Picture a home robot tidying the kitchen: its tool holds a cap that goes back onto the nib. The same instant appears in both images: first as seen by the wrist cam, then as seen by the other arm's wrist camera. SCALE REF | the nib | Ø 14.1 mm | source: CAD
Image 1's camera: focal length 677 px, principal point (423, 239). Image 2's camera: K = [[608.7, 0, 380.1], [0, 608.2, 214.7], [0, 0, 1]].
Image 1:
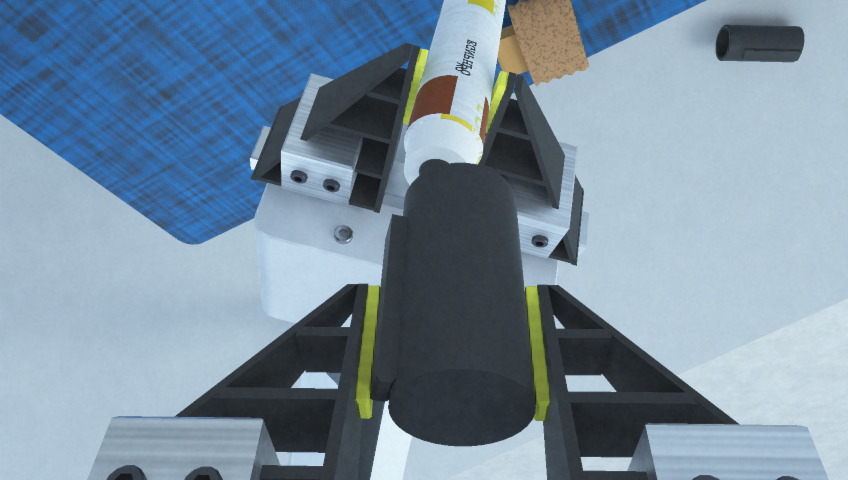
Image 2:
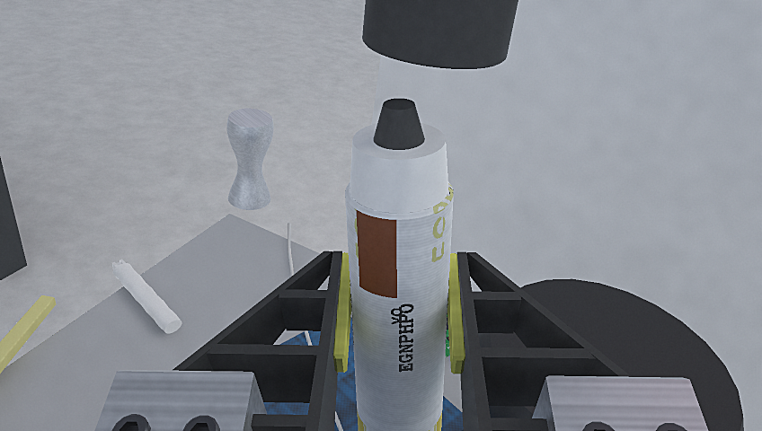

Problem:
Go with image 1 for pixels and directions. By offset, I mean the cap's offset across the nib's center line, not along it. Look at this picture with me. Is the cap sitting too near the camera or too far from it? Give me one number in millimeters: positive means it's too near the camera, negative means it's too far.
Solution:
+3.7 mm

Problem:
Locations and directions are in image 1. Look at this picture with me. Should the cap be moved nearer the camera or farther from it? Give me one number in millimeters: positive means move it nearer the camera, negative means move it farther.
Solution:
-3.7 mm

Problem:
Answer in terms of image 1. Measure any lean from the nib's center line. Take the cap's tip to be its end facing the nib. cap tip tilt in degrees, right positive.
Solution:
-7

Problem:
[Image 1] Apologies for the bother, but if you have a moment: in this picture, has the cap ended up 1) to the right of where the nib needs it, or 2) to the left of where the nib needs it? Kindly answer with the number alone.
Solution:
1

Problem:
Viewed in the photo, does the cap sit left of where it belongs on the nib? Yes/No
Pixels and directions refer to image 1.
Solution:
No

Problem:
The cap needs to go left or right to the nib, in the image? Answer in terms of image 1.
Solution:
Left
